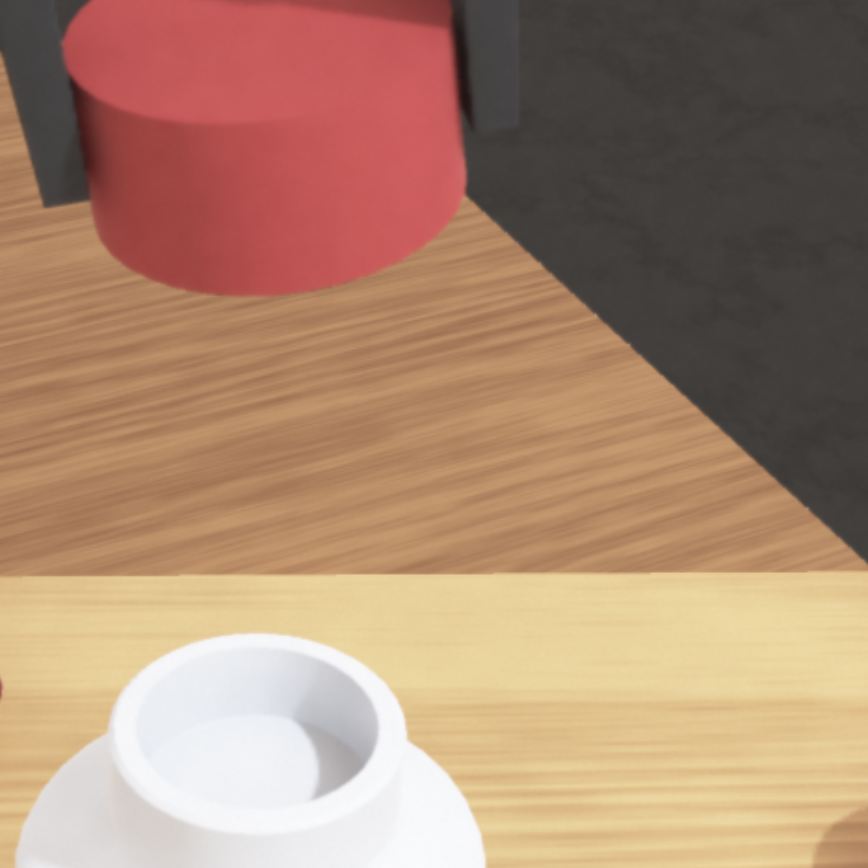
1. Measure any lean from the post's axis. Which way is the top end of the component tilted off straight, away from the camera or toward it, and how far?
Toward the camera, 2 degrees

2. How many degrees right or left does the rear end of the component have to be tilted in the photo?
9° right.

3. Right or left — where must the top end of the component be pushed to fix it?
It must be pushed to the right.

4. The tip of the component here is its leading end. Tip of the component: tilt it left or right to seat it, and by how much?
Left by 9°
